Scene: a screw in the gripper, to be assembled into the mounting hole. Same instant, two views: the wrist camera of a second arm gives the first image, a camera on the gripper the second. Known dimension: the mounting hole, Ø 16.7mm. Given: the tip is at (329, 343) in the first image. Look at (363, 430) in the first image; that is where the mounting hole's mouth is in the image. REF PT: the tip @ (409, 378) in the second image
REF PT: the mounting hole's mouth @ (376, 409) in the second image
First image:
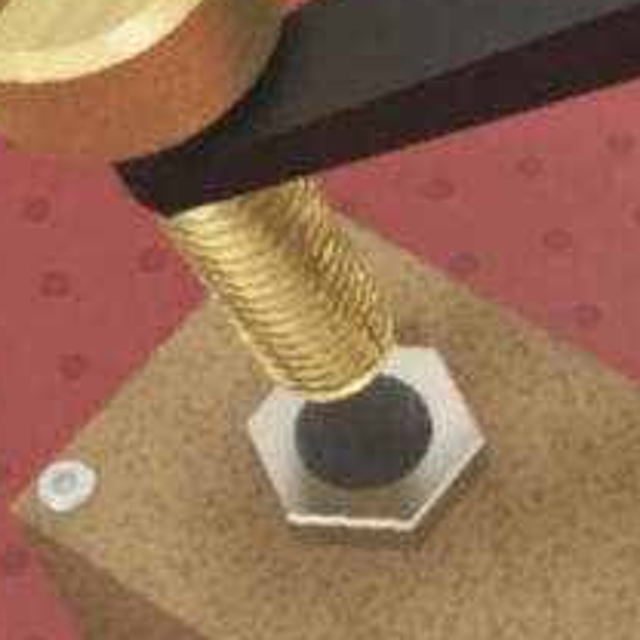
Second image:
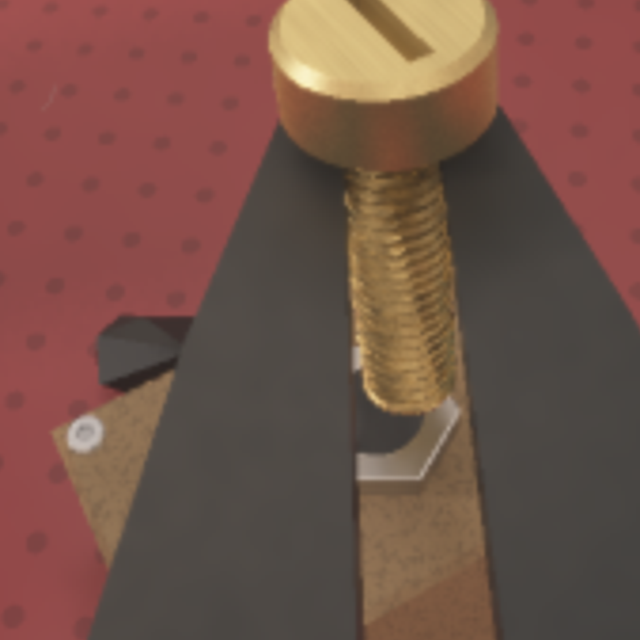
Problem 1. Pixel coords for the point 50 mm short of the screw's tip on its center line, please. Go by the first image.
(164, 84)
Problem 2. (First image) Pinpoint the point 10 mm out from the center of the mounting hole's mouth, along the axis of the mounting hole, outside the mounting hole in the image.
(351, 384)
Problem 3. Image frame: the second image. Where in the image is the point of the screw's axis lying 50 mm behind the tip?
(391, 152)
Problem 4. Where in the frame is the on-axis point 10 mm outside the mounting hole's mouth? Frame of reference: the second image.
(373, 381)
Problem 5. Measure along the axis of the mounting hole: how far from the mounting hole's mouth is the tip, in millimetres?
10.4 mm
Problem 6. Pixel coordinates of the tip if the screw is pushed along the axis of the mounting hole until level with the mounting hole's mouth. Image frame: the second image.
(411, 408)
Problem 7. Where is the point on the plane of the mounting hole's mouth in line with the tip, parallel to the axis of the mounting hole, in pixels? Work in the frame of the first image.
(342, 392)
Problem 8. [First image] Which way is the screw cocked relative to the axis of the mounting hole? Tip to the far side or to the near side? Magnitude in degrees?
Far side, 3°
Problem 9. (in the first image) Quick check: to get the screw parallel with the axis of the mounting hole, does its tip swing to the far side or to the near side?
Near side
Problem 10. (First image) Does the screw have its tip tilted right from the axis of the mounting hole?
Yes
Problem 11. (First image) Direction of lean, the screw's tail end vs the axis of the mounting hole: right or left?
Left
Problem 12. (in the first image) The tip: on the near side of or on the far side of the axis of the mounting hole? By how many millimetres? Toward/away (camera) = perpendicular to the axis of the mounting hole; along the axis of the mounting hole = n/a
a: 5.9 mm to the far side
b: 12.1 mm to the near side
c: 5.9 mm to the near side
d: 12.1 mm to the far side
a
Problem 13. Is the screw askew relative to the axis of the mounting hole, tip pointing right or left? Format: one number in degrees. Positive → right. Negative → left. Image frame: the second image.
0
